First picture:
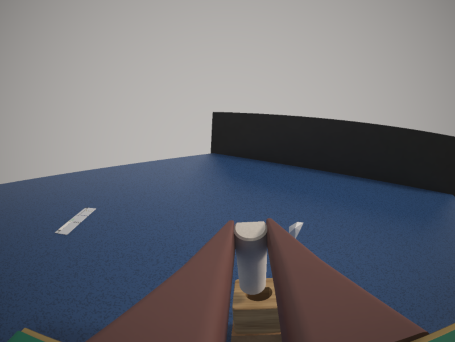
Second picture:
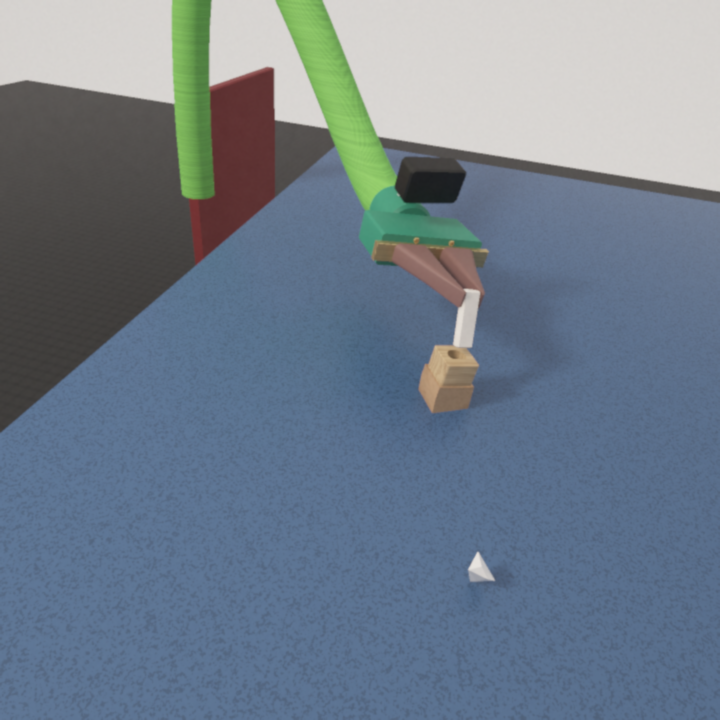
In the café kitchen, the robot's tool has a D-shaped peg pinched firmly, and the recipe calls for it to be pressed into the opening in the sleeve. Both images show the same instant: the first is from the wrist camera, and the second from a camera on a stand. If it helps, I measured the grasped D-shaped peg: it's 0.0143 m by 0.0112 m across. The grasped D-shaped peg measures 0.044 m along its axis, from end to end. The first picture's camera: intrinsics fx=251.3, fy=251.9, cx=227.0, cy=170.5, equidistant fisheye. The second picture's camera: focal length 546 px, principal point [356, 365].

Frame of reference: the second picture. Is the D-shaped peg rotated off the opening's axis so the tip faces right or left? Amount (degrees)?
12° right
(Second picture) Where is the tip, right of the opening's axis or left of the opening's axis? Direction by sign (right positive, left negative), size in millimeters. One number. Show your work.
Tip at [462, 346], opening at [456, 355]
Gap along the axis ≈ 7.2 mm
Pushed straight in, it lands at [459, 354]
Its miss has a component of 2.0 px right
Scale that way ≈ 1.29 px/mm
Offset = 2.0 / 1.29 = 1.6 mm
So: 1.6
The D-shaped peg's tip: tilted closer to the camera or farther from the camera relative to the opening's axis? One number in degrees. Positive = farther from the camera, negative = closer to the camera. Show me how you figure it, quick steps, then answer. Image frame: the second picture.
If it were straight, the D-shaped peg would be seen about 61° from end-on
It's seen about 78° from end-on
Its back end leans 78 - 61 = 17° farther from the camera, so its tip points closer to the camera
So: -17
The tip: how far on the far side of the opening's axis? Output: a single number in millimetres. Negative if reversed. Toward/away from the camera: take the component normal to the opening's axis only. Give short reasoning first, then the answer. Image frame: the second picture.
The second picture: tip at [462, 346], opening at [456, 355]
The first picture: tip at [252, 284], opening at [258, 292]
Let g be the gap along the axis, d the offset away from the second picture's camera, and s the offset to the right in the second picture
s ≈ 1.6 mm
In the second picture it looks 7.8 mm out along the axis: 0.87 g + 0.5 d = 7.8
In the first picture it looks 4.5 mm out along the axis: 0.78 g - 0.51 d + 0.36 s = 4.5
Solving: g = 7.1 mm, d = 3.2 mm
So: 3.2
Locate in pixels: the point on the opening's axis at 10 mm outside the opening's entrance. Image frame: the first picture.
[258, 278]
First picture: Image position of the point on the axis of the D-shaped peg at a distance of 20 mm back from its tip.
[251, 262]
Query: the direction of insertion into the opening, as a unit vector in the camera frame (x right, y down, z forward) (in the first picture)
[0.07, 0.98, 0.19]
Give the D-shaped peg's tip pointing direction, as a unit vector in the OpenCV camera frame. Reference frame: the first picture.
[0.09, 0.85, 0.52]
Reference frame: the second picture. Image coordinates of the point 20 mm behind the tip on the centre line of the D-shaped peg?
[466, 321]
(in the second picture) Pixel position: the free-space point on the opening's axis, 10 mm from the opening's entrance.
[460, 344]
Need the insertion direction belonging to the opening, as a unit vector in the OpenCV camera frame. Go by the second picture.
[-0.21, 0.80, 0.56]
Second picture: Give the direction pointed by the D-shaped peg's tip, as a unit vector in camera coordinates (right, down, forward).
[-0.09, 0.96, 0.26]
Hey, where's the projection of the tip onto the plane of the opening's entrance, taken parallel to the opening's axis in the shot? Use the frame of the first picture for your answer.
[252, 294]
